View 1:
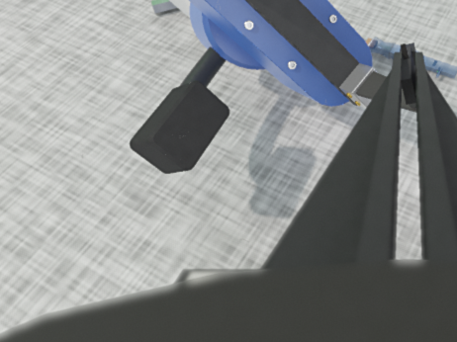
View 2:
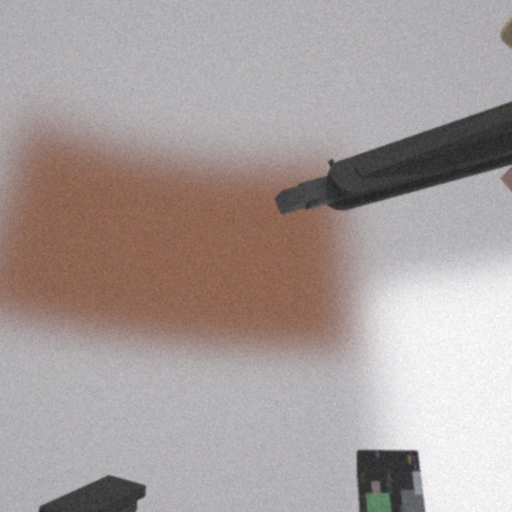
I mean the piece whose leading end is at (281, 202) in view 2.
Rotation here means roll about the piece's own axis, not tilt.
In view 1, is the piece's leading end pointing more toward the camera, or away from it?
away
